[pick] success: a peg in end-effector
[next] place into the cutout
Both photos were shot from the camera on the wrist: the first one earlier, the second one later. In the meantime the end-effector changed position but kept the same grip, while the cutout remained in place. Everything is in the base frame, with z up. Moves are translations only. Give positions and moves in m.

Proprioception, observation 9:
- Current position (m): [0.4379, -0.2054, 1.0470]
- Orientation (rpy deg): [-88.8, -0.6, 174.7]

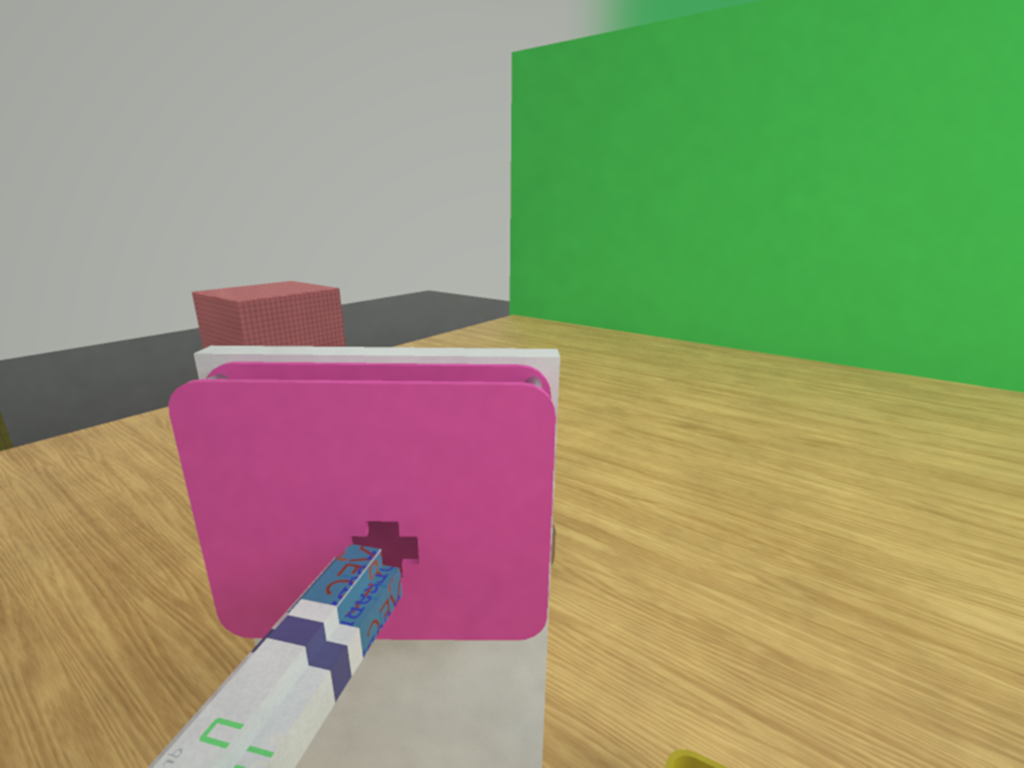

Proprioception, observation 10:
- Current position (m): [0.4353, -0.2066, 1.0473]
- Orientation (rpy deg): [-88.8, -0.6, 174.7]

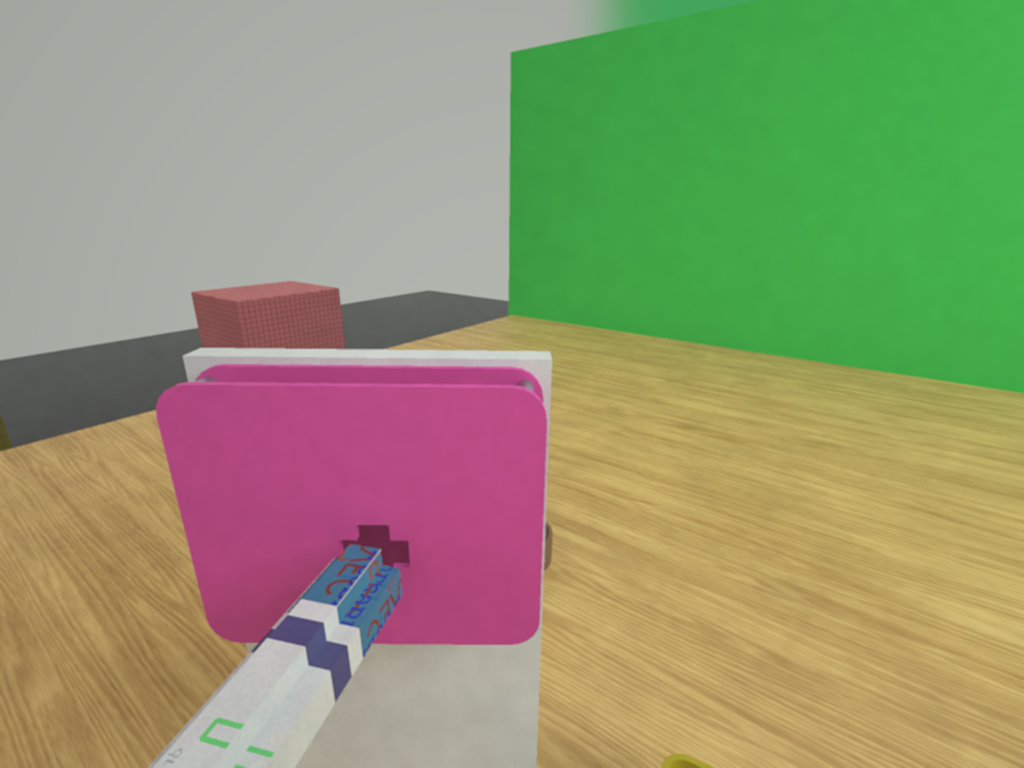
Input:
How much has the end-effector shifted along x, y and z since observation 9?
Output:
[-0.0026, -0.0012, 0.0003]
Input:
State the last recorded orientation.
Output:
[-88.8, -0.6, 174.7]
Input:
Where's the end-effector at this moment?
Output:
[0.4353, -0.2066, 1.0473]
